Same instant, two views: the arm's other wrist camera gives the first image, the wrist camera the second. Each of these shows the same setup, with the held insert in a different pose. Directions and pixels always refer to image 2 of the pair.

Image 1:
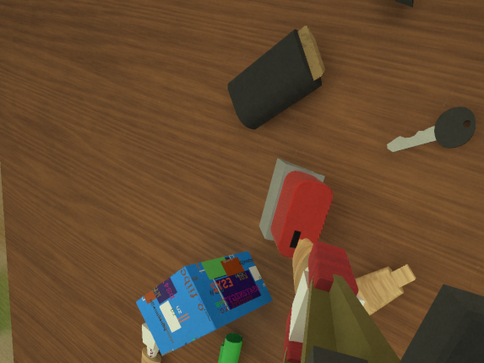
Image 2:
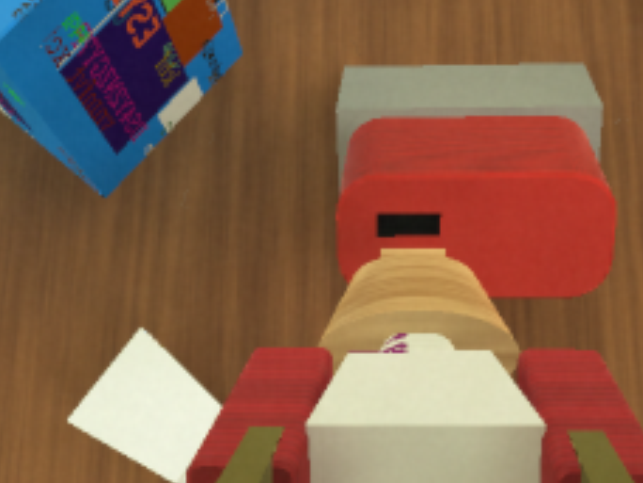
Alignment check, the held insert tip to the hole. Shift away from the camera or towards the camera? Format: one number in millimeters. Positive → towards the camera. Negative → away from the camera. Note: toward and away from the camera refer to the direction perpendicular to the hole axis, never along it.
-1
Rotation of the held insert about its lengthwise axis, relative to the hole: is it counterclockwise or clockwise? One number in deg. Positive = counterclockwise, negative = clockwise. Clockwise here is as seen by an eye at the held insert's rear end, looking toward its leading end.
0
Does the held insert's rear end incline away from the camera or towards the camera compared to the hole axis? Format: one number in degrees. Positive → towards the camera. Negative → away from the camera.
6
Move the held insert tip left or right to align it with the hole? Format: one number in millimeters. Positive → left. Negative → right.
1
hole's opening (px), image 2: (408, 225)
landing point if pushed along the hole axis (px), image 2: (413, 218)
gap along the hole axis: 18 mm

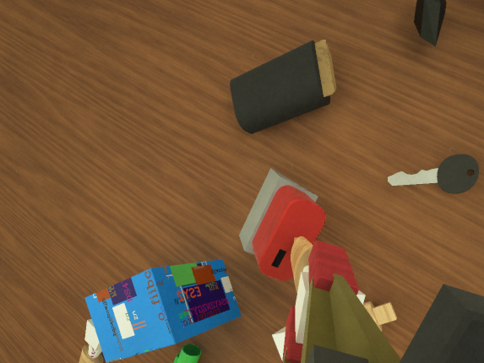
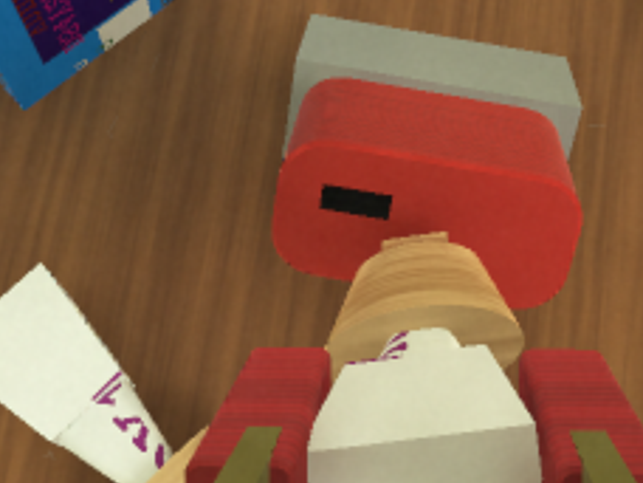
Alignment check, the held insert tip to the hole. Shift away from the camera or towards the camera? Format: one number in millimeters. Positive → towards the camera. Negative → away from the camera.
7
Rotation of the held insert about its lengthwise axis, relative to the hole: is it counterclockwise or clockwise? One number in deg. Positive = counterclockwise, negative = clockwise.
19
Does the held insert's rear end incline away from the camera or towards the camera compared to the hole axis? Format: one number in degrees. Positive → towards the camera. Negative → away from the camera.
6
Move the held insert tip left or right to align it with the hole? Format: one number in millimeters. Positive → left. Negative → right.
11
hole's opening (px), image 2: (355, 202)
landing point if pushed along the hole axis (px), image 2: (416, 244)
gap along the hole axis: 1 mm

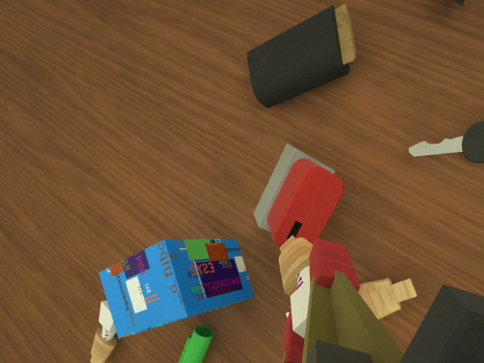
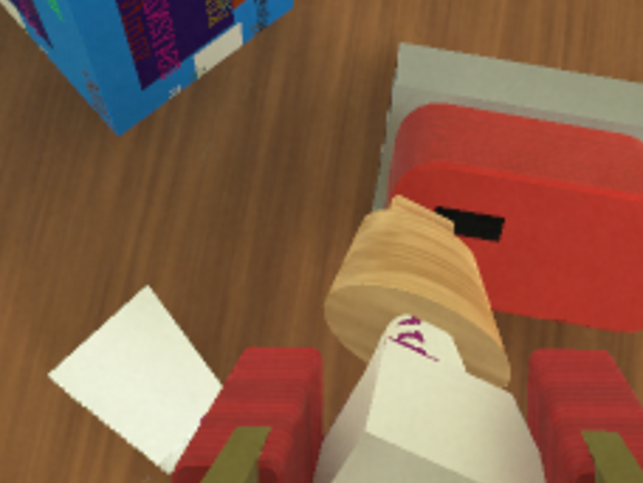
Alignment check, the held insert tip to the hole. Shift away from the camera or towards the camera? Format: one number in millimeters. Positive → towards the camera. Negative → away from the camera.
-2
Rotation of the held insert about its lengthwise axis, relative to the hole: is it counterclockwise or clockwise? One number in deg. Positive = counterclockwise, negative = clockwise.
-18
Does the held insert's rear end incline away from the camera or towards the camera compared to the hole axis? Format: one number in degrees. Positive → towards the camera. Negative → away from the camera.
-2
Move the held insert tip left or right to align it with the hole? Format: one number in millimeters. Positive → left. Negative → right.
-8
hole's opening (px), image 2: (467, 224)
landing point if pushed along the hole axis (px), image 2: (419, 215)
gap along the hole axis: 0 mm

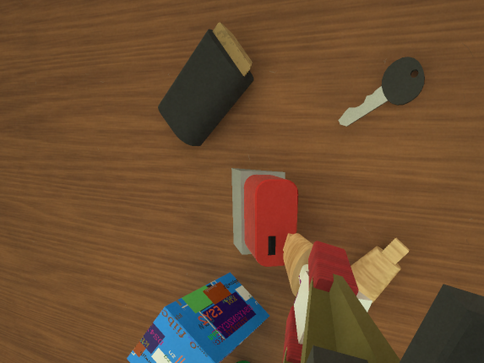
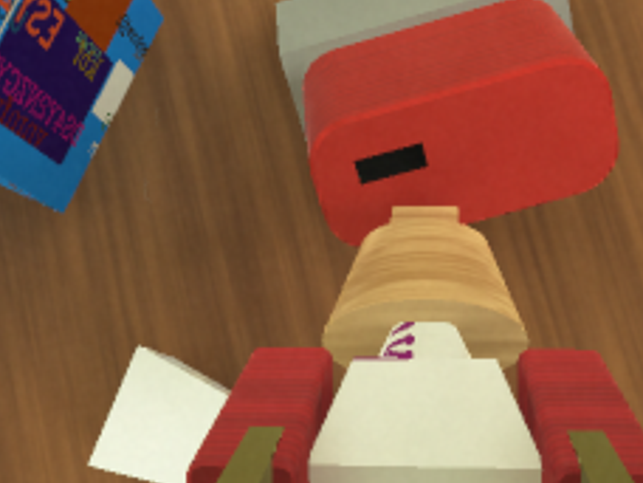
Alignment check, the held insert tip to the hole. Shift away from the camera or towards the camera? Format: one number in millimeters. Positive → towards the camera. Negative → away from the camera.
9
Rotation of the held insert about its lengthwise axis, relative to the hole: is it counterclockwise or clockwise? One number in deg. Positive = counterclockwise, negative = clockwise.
-13
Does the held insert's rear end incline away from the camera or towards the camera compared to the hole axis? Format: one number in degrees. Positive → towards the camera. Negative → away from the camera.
5
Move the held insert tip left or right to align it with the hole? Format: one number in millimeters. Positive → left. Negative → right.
3
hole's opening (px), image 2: (391, 163)
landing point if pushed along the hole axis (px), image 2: (421, 202)
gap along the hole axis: 5 mm
